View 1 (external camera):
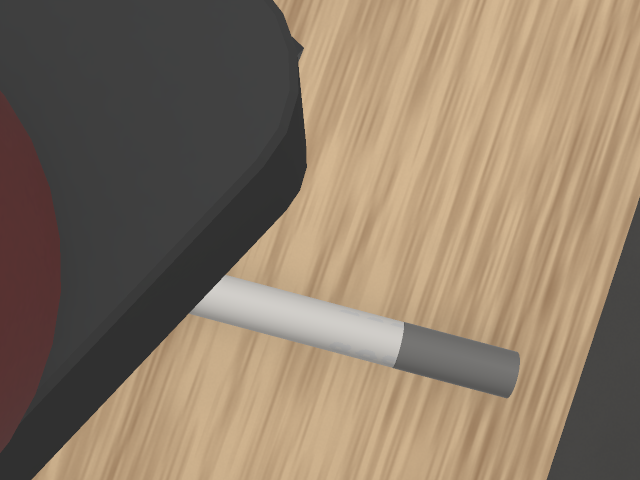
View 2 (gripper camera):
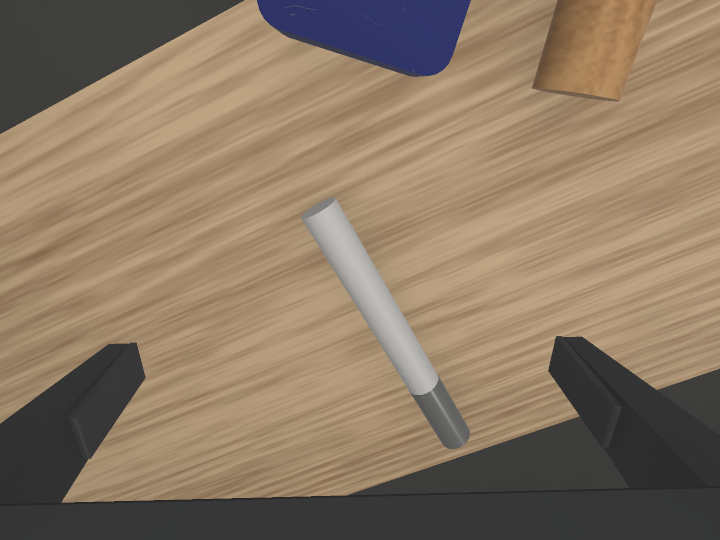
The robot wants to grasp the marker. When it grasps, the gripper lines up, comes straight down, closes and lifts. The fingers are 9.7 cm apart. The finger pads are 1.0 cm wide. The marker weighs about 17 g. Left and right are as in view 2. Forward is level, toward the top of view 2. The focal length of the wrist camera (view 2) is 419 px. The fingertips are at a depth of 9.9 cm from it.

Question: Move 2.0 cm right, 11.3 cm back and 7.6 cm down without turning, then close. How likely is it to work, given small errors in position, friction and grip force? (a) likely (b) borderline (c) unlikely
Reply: c

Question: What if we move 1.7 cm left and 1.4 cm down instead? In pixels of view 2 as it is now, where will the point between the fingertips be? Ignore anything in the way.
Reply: (285, 326)

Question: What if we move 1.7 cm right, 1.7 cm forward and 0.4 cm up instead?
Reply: (426, 298)

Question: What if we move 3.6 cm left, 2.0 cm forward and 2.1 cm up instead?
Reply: (135, 340)

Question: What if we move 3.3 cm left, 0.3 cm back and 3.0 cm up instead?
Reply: (162, 476)

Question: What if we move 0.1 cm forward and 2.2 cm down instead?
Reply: (348, 307)

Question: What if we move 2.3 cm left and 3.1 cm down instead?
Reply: (274, 296)
